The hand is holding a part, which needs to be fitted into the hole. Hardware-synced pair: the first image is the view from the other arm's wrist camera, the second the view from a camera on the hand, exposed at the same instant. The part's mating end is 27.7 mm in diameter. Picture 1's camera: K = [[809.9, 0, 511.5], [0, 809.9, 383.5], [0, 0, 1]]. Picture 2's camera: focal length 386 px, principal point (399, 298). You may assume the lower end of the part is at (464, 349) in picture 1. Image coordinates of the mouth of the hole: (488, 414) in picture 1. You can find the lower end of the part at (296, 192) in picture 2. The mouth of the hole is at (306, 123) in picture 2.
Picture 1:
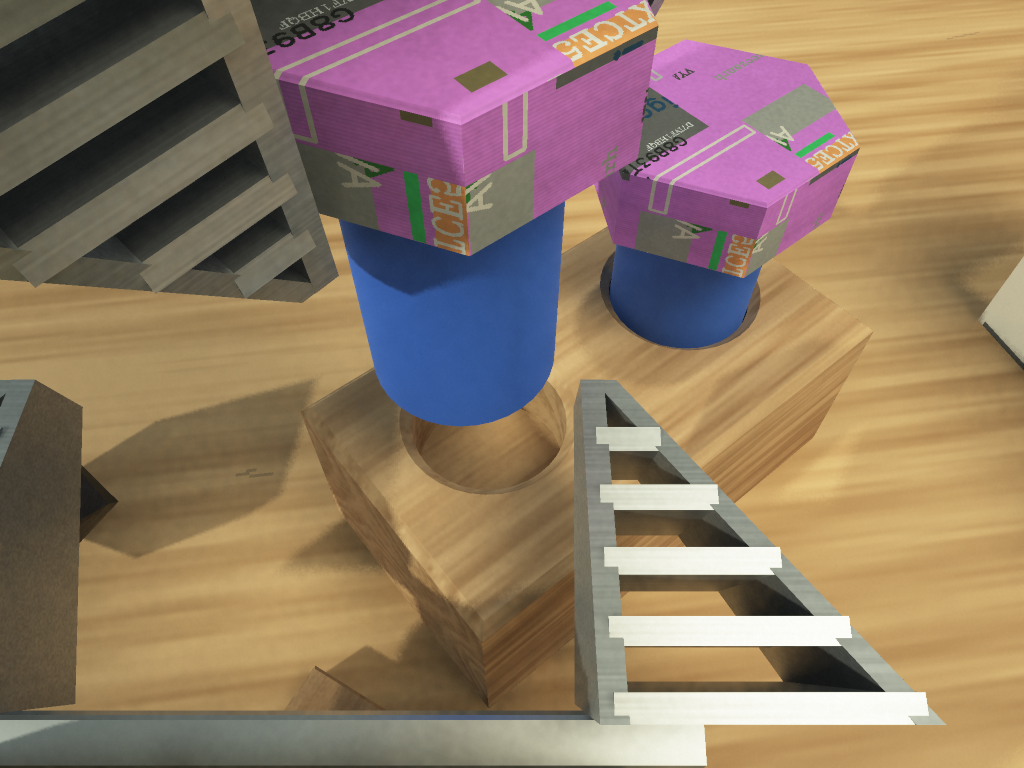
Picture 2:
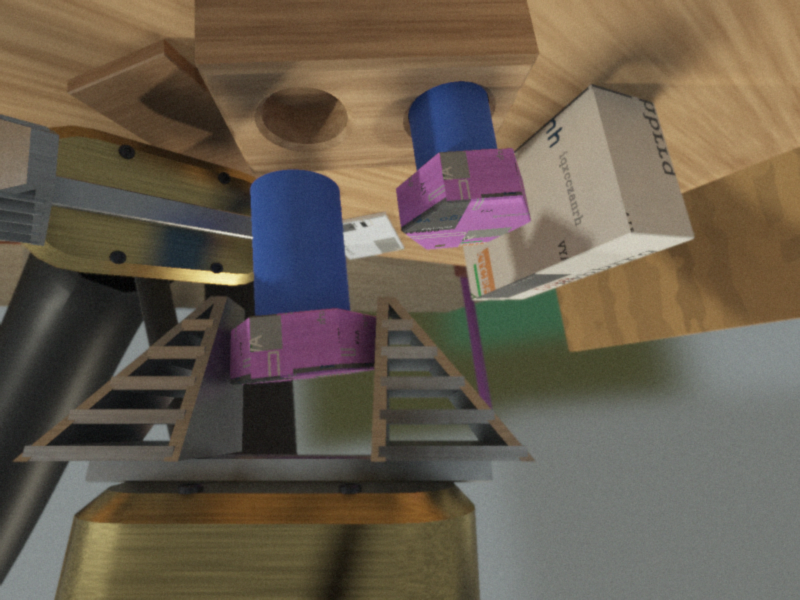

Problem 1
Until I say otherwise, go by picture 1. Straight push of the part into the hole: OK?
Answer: Not yet. Move the part 3 mm right and 4 mm away from the camera. Then push it straight in.
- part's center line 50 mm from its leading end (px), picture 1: (439, 53)
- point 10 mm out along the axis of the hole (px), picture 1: (487, 382)
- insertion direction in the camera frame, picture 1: [0.00, 0.58, 0.81]
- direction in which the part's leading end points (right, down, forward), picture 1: [0.00, 0.57, 0.82]
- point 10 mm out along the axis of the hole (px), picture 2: (308, 150)
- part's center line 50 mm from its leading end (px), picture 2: (306, 347)
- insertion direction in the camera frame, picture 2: [-0.12, -0.97, 0.21]
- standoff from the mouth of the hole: 24 mm
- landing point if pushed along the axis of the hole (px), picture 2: (291, 126)
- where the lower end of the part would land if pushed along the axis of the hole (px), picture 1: (471, 433)

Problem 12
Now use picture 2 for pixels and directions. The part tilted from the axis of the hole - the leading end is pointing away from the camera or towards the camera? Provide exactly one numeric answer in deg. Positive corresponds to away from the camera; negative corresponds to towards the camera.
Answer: -1

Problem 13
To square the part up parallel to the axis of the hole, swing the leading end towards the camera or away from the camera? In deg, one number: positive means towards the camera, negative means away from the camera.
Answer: -1
